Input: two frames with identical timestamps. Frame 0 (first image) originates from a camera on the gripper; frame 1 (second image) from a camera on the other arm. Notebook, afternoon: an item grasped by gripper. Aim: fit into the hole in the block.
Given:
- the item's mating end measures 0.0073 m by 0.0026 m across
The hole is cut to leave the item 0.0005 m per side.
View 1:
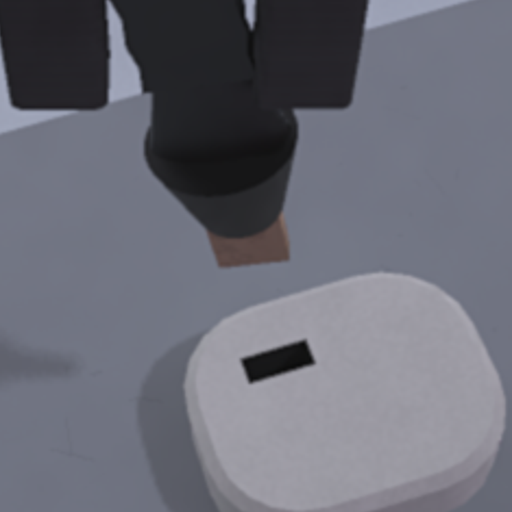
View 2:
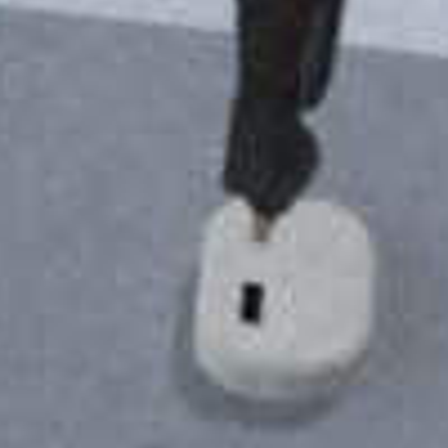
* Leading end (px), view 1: [254, 254]
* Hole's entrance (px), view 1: [277, 361]
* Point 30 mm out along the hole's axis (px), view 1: [271, 218]
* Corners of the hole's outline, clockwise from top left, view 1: [239, 358], [306, 338], [316, 364], [249, 384]
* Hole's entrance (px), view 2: [251, 303]
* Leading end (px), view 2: [265, 225]
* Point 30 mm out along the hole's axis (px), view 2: [269, 194]
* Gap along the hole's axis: 25 mm
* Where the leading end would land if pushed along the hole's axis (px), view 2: [251, 313]
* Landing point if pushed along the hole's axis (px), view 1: [262, 366]
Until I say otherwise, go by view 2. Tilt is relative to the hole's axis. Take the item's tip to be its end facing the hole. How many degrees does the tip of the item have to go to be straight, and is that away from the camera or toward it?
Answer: 7°, toward the camera
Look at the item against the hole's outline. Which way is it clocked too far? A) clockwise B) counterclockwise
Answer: A
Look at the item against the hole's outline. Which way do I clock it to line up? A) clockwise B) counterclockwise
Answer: B
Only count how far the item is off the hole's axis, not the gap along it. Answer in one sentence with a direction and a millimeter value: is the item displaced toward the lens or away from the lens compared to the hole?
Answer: It is displaced 2 mm toward the lens.
